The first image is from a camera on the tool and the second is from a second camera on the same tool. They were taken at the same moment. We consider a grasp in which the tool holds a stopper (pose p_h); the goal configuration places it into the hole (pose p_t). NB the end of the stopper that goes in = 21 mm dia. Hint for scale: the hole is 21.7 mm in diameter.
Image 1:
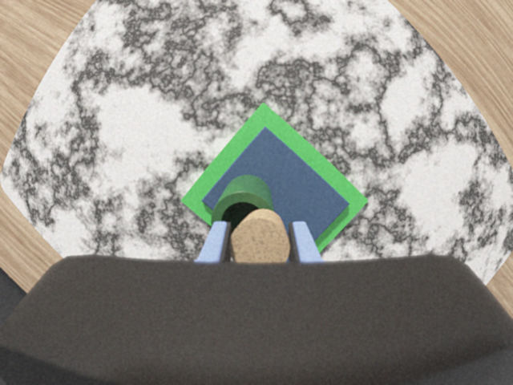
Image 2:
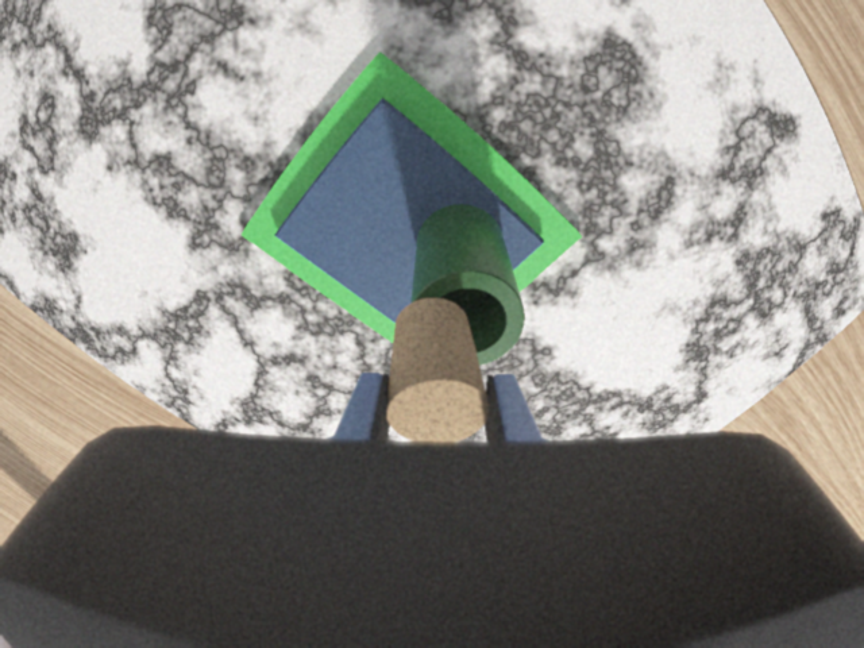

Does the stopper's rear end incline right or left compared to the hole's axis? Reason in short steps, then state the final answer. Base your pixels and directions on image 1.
Leading end at (263, 229)
20 mm back along its center line: (260, 240)
If it were straight, that would be at (264, 246)
The difference has a component of 3.6 px left
At about 2.5 px/mm, that's 3.6 / 2.5 = 1.4 mm
Its rear end leans asin(1.4 / 20) = 4° that way, so its leading end points right
Answer: left
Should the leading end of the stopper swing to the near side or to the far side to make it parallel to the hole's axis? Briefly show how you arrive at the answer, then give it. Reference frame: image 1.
Leading end at (263, 229)
20 mm back along its center line: (260, 240)
If it were straight, that would be at (264, 246)
The difference has a component of 4.9 px to the near side
At about 2.3 px/mm, that's 4.9 / 2.3 = 2.1 mm
Its rear end leans asin(2.1 / 20) = 6° that way, so its leading end points to the far side
Answer: near side
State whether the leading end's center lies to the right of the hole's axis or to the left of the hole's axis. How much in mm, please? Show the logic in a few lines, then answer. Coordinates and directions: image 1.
Leading end at (263, 229), hole at (243, 223)
Gap along the axis ≈ 4.4 mm
Pushed straight in, it lands at (263, 226)
Its miss has a component of 20.3 px right
Scale that way ≈ 2.07 px/mm
Offset = 20.3 / 2.07 = 9.8 mm
Answer: right, 9.8 mm
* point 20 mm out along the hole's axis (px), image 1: (240, 238)
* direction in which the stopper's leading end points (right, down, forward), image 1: [0.06, -0.11, 0.99]
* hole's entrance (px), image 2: (467, 322)
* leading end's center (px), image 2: (431, 327)
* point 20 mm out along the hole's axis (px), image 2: (471, 369)
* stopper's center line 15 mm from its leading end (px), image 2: (434, 368)
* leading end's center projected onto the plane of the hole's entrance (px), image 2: (431, 318)
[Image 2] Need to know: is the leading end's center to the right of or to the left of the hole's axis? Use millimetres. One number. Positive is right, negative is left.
-9.6
